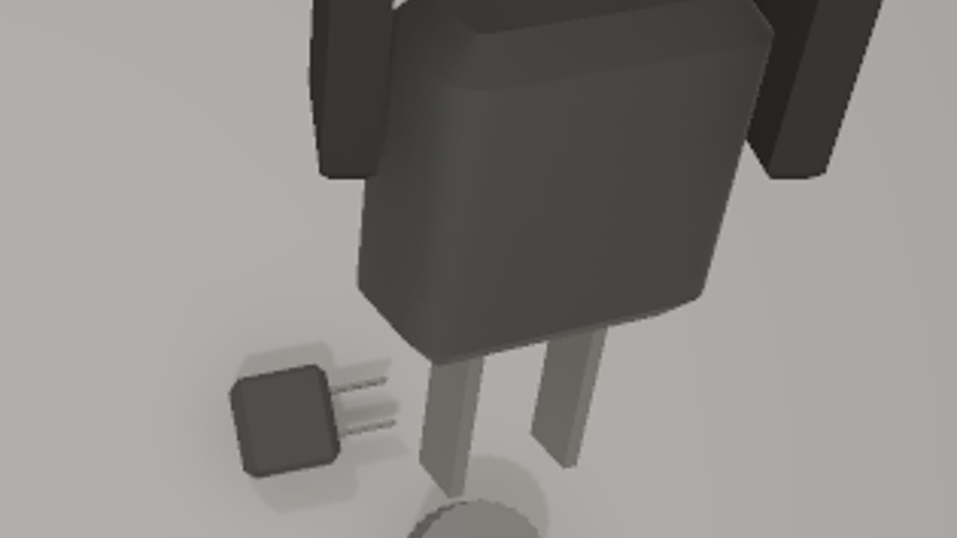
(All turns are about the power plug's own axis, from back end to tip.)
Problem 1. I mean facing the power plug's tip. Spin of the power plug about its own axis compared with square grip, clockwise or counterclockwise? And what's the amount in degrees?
clockwise, 21 degrees
